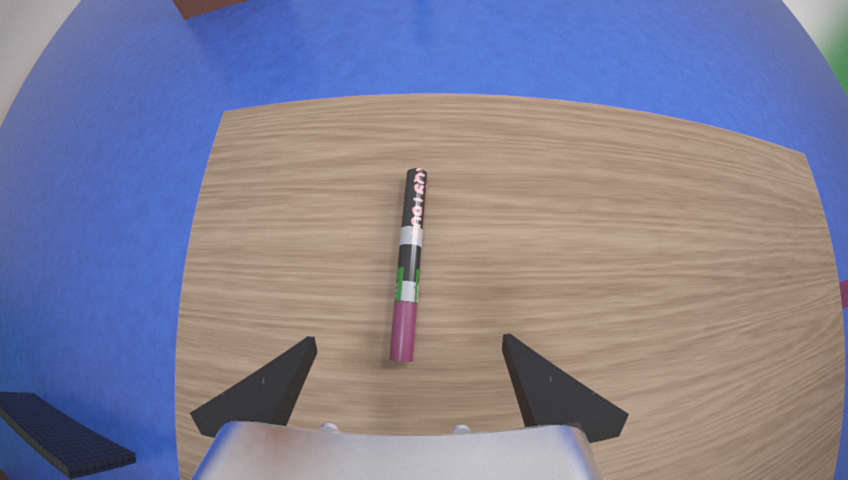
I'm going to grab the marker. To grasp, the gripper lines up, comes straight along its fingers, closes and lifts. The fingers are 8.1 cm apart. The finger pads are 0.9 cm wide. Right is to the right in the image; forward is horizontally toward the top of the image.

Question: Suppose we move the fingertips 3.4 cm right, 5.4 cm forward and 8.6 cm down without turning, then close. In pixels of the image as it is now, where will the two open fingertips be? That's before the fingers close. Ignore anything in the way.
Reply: (406, 268) and (521, 264)

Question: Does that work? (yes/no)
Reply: no
